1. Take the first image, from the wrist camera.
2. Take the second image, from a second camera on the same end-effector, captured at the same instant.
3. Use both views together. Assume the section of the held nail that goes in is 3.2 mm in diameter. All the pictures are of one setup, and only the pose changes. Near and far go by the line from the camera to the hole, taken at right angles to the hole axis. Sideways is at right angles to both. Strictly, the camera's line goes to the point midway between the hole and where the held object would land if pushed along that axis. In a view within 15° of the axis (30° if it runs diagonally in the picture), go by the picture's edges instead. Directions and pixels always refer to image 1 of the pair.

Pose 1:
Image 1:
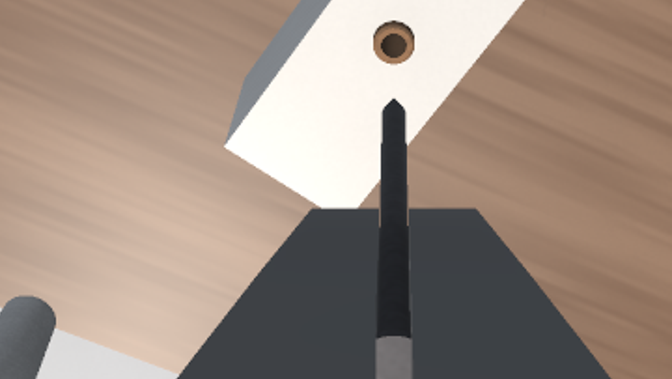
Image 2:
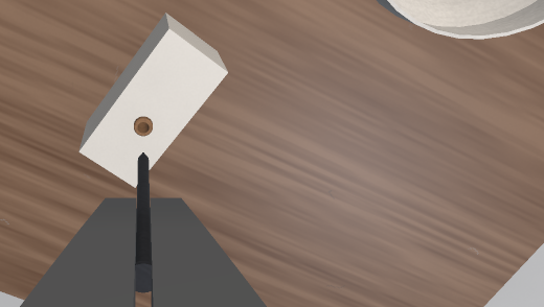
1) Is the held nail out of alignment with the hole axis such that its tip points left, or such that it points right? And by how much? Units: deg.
0 degrees

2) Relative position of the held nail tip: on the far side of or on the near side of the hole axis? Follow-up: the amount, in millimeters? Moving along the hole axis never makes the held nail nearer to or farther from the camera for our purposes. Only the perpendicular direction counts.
0.0 mm

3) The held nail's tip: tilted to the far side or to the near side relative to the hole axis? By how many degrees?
0 degrees

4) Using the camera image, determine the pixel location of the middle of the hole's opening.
[393, 45]

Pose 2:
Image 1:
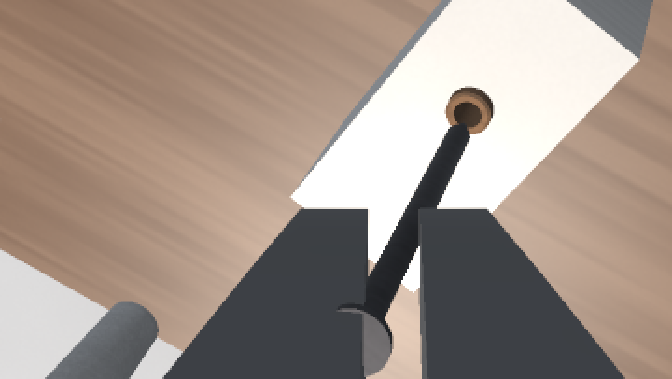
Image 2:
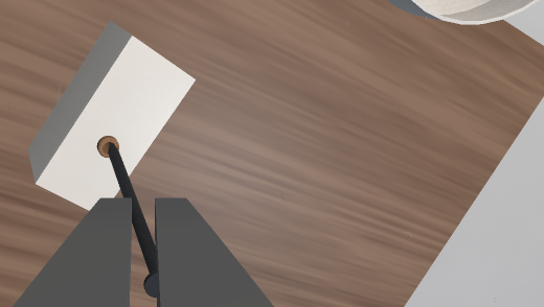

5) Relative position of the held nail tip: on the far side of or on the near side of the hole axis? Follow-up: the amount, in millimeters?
far side, 1.5 mm

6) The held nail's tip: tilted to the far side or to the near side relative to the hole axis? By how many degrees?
far side, 7 degrees

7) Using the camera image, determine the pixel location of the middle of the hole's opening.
[467, 115]
